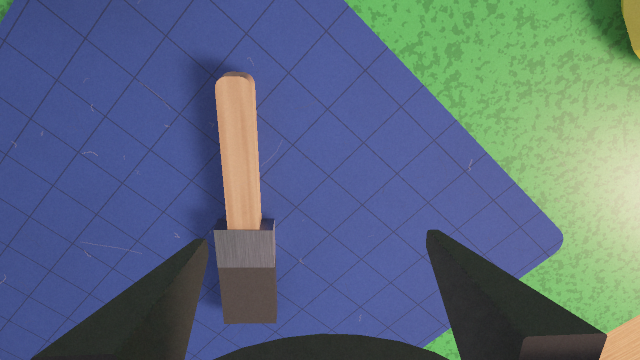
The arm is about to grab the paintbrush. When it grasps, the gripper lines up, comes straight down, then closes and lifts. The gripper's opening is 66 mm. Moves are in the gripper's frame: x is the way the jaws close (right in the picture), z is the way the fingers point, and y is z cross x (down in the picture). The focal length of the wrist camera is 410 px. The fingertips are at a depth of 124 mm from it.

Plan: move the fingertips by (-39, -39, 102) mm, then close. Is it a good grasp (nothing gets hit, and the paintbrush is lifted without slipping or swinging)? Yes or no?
No

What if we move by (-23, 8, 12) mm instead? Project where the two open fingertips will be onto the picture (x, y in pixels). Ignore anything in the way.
(150, 248) and (347, 240)

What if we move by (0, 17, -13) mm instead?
(205, 322) and (433, 312)

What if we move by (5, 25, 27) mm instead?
(244, 260) and (414, 253)

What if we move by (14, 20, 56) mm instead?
(273, 209) and (421, 203)
